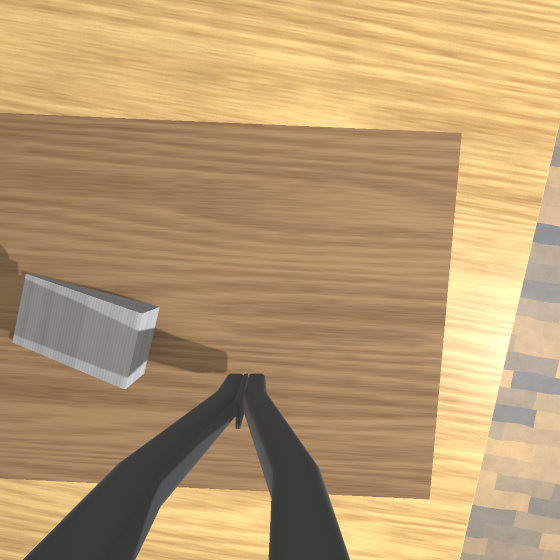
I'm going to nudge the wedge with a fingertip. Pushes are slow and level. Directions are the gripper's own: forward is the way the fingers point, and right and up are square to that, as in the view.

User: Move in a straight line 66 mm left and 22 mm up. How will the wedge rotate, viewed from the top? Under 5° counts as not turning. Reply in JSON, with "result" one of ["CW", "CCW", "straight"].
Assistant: {"result": "straight"}
